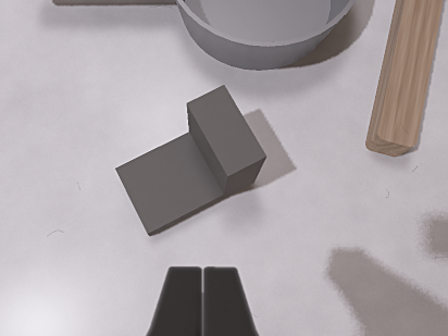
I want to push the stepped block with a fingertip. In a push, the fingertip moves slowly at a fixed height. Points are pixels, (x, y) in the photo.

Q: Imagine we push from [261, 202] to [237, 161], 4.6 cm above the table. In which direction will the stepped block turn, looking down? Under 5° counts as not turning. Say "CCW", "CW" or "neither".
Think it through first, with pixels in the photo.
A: In the photo, it goes mostly up.
The center of mass is at [203, 160]. Projected to the push's height, it's at [203, 149].
The push's line passes right of the center of mass.
Pushing up, right of the center of mass, turns it counterclockwise.
Answer: CCW
